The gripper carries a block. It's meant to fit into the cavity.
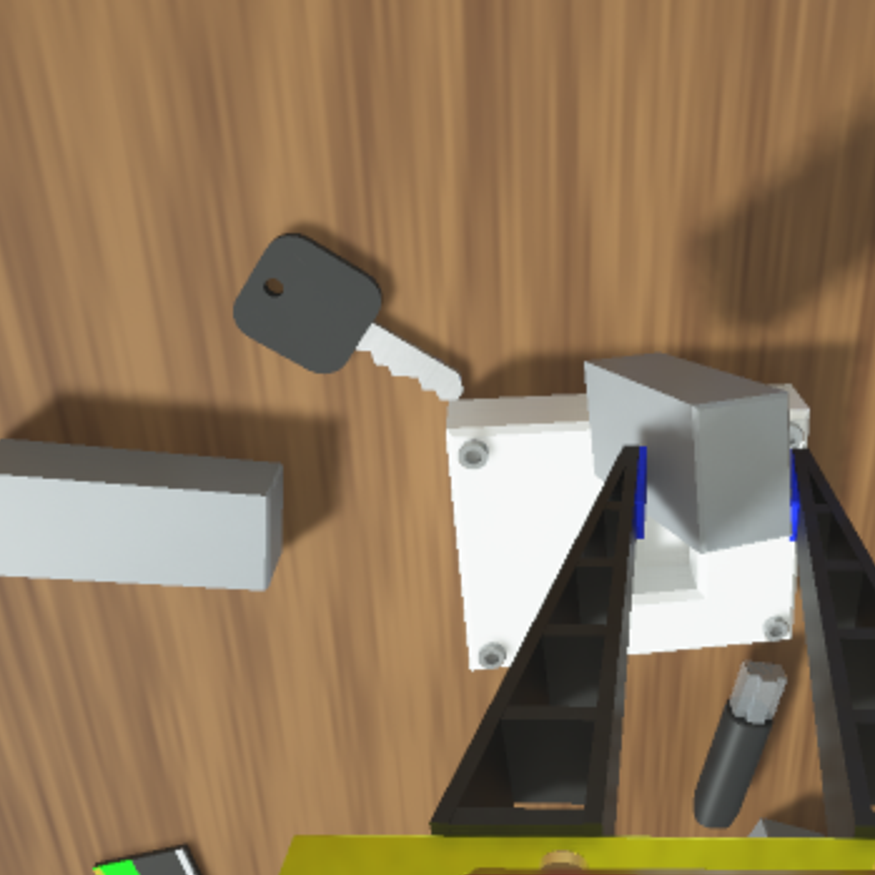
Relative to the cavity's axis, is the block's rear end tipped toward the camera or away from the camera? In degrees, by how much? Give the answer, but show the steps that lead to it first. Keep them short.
Leading end at (626, 413)
50 mm back along its center line: (725, 463)
If it were straight, that would be at (662, 527)
The difference has a component of 35.9 px toward the camera
At about 5.23 px/mm, that's 35.9 / 5.23 = 6.9 mm
Its rear end leans asin(6.9 / 50) = 8° that way, so its leading end points away from the camera
=> Toward, 8 degrees
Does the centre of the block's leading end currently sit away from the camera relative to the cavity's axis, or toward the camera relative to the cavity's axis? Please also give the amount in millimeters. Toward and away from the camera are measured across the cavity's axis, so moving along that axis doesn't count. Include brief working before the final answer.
Leading end at (626, 413), cavity at (662, 551)
Gap along the axis ≈ 10.0 mm
Pushed straight in, it lands at (620, 395)
Its miss has a component of 160.8 px toward the camera
Scale that way ≈ 3.82 px/mm
Offset = 160.8 / 3.82 = 42.1 mm
=> Toward, 42.1 mm
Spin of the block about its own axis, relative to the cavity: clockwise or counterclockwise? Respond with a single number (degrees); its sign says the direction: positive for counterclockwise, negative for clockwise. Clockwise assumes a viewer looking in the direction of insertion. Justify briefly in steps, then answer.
Across its leading end, its midline runs from (621, 359) to (630, 465)
Matched to the cavity, that would run from (622, 359) to (629, 465)
So it's rolled about 1° counterclockwise
=> 1
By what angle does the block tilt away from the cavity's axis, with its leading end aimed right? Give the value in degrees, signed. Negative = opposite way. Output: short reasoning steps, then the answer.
Leading end at (626, 413)
50 mm back along its center line: (725, 463)
If it were straight, that would be at (662, 527)
The difference has a component of 78.7 px right
At about 5.99 px/mm, that's 78.7 / 5.99 = 13.1 mm
Its rear end leans asin(13.1 / 50) = 15° that way, so its leading end points left
=> -15
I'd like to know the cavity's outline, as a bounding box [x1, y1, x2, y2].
[624, 501, 701, 599]
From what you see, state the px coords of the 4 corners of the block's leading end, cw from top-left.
(586, 363), (656, 355), (663, 459), (596, 470)
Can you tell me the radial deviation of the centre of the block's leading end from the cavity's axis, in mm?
42.1 mm
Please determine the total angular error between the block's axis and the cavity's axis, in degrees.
17 degrees
